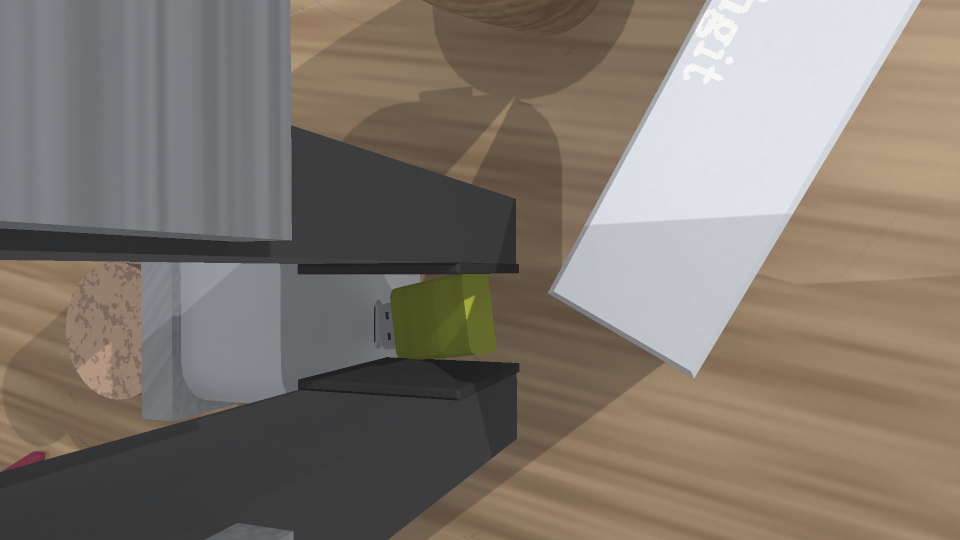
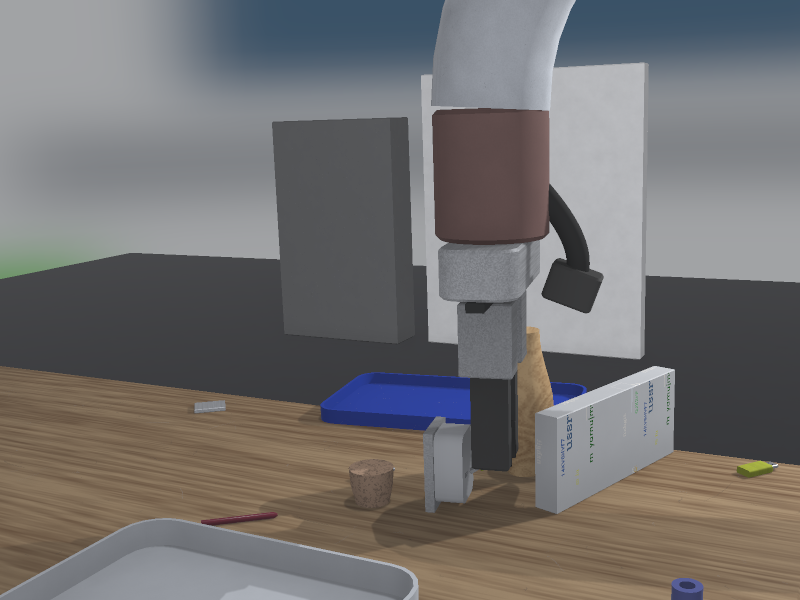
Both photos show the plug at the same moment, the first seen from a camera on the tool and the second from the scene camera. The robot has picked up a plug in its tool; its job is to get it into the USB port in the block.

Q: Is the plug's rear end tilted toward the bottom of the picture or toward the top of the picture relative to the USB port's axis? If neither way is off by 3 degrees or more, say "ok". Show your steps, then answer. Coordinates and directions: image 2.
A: Leading end at [470, 470]
10 mm back along its center line: [483, 463]
If it were straight, that would be at [485, 471]
The difference has a component of 8.4 px toward the top of the picture
At about 1.58 px/mm, that's 8.4 / 1.58 = 5.3 mm
Its rear end leans asin(5.3 / 10) = 32° that way, so its leading end points toward the bottom of the picture
Final answer: up
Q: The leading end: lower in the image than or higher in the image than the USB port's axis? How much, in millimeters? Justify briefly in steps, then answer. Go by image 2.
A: Leading end at [470, 470], USB port at [466, 474]
Gap along the axis ≈ 2.9 mm
Pushed straight in, it lands at [466, 470]
Its miss has a component of 3.8 px toward the top of the picture
Scale that way ≈ 1.57 px/mm
Offset = 3.8 / 1.57 = 2.4 mm
Final answer: higher, 2.4 mm
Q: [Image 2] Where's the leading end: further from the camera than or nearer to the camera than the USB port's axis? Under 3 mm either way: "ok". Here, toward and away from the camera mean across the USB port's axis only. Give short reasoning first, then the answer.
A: Image 2: leading end at [470, 470], USB port at [466, 474]
Image 1: leading end at [385, 326], USB port at [378, 324]
Let g be the gap along the axis, d the offset away from image 2's camera, and s the offset downward in image 2
s ≈ -2.4 mm
In image 2 it looks 2.6 mm out along the axis: 0.98 g + 0.2 d = 2.6
In image 1 it looks 0.4 mm across the axis (down is positive): -0.96 d + 0.29 s = 0.4
Solving: g = 2.9 mm, d = -1.1 mm
Final answer: ok
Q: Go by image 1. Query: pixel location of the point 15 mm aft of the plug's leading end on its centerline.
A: [430, 319]
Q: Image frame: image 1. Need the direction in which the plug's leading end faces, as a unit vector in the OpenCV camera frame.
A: [-0.61, 0.14, 0.78]
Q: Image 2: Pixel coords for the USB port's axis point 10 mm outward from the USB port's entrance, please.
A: [481, 475]
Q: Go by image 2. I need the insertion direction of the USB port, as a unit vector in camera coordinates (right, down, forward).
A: [-0.96, -0.02, 0.27]
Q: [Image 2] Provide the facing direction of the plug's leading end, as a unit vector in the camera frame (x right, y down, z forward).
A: [-0.83, 0.52, 0.20]
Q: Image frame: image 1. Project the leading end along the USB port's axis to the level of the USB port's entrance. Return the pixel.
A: [371, 326]
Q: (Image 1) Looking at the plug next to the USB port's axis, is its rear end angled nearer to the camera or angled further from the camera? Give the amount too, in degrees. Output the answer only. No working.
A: nearer, 32 degrees
